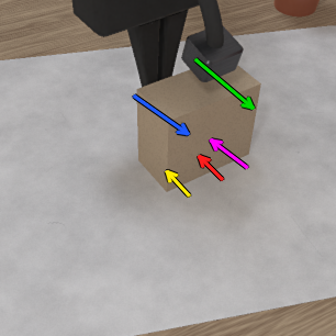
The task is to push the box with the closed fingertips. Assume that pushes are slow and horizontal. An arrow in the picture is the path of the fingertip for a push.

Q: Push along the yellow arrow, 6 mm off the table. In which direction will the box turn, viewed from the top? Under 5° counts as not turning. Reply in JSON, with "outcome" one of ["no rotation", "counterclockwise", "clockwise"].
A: {"outcome": "clockwise"}
